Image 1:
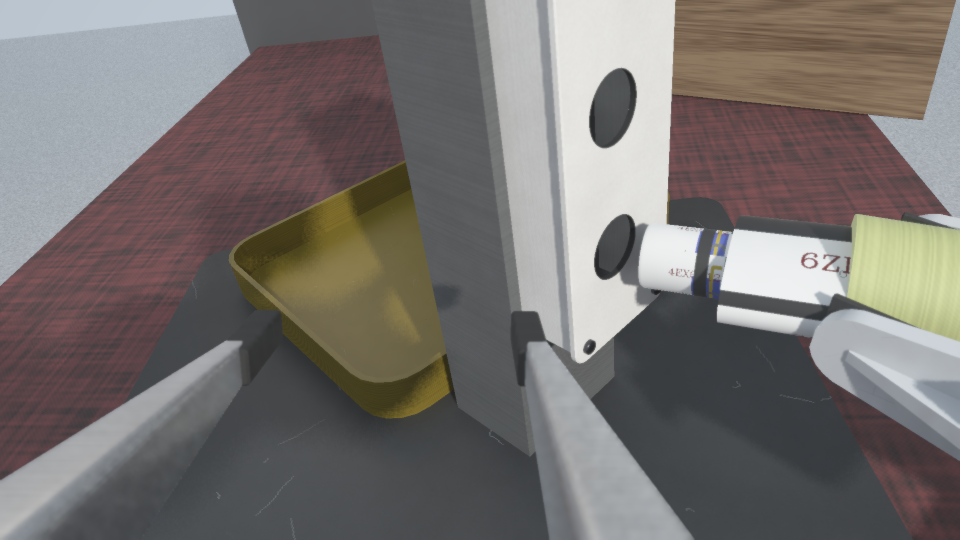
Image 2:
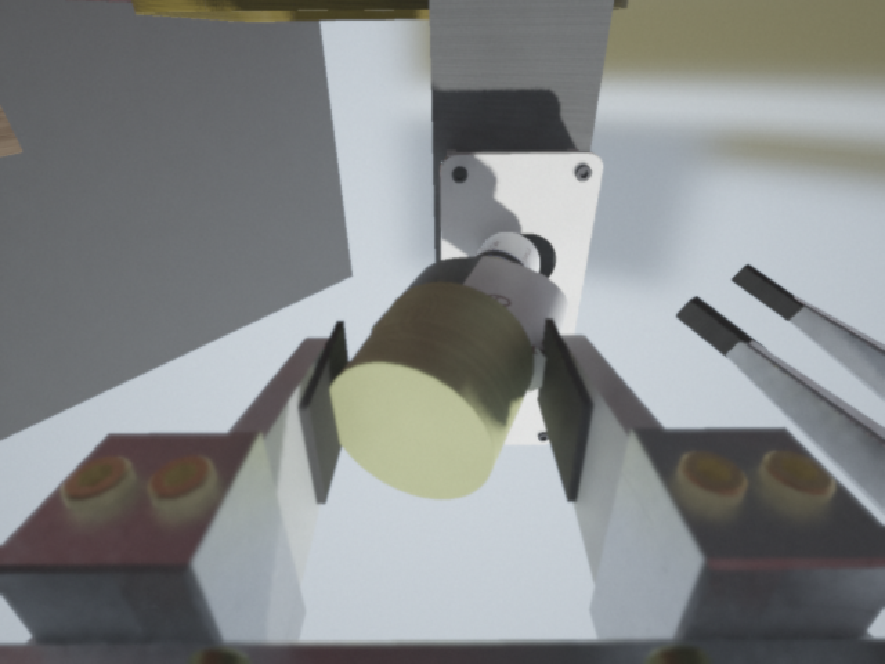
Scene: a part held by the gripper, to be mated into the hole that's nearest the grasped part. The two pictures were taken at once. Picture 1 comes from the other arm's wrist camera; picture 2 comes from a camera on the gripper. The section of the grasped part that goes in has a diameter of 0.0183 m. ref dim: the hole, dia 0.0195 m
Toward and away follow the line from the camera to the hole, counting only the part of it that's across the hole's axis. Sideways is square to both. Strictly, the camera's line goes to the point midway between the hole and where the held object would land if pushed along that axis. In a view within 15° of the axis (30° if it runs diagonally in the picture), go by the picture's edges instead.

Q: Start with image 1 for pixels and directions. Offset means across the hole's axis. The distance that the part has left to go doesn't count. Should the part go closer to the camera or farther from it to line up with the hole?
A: Closer
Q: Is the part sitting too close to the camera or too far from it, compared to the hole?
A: Too far
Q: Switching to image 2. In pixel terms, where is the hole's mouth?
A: (525, 262)
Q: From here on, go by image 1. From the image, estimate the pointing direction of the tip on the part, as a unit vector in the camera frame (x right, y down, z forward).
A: [-0.90, -0.15, 0.41]
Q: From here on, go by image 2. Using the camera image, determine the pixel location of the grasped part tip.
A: (509, 260)
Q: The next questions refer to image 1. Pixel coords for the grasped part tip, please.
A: (646, 255)
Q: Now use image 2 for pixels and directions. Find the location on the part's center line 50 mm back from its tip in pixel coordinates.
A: (454, 355)
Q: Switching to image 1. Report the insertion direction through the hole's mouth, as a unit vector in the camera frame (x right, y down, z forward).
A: [-0.70, -0.35, 0.62]
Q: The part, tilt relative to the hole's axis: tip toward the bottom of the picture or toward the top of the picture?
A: down
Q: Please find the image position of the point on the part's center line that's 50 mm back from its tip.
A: (845, 281)
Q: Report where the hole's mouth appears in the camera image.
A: (615, 247)
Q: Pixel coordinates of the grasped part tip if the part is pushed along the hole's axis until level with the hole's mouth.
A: (627, 247)
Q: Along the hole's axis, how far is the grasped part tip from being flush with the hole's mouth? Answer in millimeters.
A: 6 mm
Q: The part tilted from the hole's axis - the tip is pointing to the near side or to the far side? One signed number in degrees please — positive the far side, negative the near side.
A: -15
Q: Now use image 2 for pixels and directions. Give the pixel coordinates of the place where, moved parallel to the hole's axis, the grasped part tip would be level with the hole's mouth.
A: (506, 252)
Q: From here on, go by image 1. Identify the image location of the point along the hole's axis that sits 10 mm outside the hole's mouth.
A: (645, 259)
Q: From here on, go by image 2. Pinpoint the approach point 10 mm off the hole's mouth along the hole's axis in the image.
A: (530, 277)
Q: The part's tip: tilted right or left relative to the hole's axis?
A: right
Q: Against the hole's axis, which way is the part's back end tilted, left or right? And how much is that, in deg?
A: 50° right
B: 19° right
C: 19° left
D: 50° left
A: C
